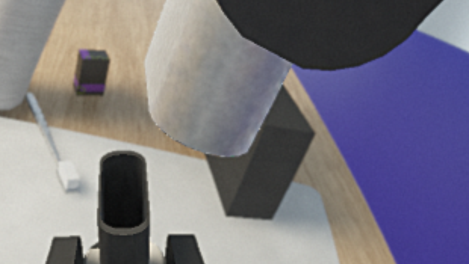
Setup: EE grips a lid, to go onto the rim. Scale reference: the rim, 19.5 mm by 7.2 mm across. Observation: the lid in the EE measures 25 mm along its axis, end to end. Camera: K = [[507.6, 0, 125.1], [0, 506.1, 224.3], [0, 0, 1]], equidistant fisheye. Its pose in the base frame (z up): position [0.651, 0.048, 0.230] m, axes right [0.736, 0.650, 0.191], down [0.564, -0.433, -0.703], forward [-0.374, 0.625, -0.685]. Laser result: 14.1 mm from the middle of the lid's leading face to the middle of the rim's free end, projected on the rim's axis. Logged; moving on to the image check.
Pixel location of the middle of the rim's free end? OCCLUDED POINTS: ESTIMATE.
[123, 188]
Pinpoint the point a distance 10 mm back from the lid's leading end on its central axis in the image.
[222, 30]
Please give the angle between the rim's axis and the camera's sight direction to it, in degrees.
52°
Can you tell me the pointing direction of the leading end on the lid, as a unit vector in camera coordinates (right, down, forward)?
[-0.28, 0.70, 0.65]
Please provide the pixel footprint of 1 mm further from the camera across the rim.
4.4
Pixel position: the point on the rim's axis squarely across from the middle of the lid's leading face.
[121, 100]
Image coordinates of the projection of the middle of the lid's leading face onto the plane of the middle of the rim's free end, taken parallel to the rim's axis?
[186, 185]
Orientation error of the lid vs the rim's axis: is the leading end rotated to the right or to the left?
Left
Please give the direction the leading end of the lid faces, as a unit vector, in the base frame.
[-0.06, -0.08, -1.00]
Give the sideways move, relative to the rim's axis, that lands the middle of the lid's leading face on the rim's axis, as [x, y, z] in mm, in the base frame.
[-6.4, -6.3, -1.8]
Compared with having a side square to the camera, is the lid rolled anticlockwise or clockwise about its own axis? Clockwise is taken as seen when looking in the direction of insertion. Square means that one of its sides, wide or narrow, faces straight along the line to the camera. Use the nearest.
Anticlockwise
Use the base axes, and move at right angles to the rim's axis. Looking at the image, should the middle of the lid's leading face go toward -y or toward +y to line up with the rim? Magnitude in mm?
-y, 6.3 mm
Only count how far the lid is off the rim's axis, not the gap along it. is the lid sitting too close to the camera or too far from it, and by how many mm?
too far from the camera, 1.1 mm
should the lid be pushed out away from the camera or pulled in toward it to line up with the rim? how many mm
pulled in toward the camera, 1.1 mm
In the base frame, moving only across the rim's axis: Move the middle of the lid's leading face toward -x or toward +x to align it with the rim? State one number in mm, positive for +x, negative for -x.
-6.4
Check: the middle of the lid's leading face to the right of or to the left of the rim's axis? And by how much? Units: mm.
Right, 9.1 mm
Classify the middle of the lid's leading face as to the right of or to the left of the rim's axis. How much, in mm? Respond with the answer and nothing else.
Right, 9.1 mm
